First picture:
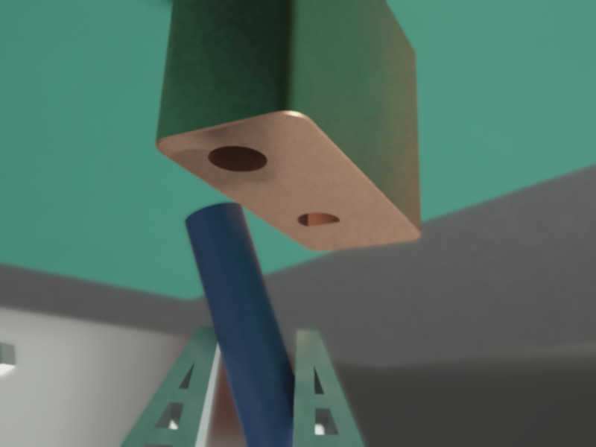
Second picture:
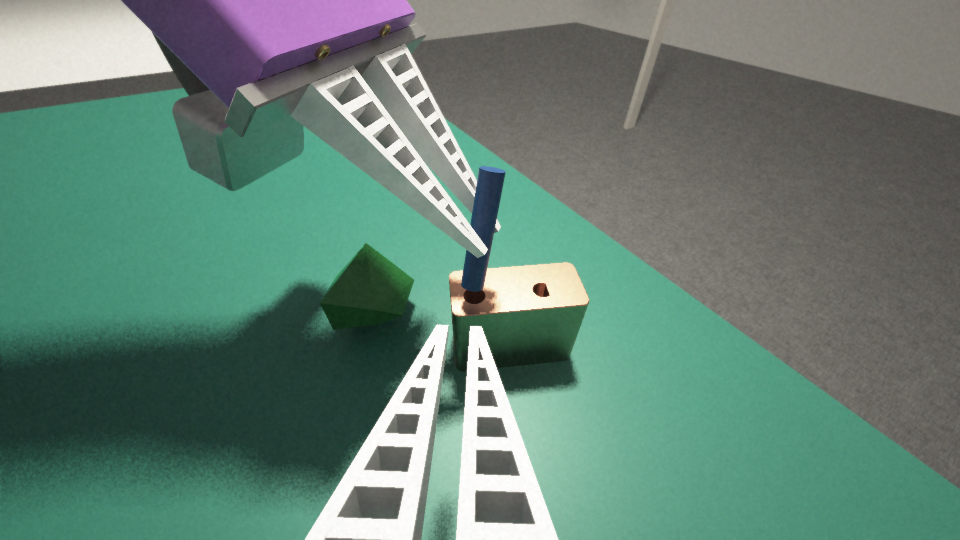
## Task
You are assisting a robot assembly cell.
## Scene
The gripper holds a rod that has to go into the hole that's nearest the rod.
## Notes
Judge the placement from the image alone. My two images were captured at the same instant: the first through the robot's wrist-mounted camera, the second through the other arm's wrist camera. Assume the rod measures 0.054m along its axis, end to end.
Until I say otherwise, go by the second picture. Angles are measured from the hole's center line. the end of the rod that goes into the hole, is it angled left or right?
left
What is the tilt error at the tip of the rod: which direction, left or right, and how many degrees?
Left, 9°
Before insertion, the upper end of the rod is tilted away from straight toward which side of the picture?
Right
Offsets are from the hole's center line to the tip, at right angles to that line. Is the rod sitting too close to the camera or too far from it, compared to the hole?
Too close
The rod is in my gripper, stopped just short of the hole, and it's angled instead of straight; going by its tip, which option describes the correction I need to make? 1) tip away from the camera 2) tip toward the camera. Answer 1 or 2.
1
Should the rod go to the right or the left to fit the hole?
It should go to the right.
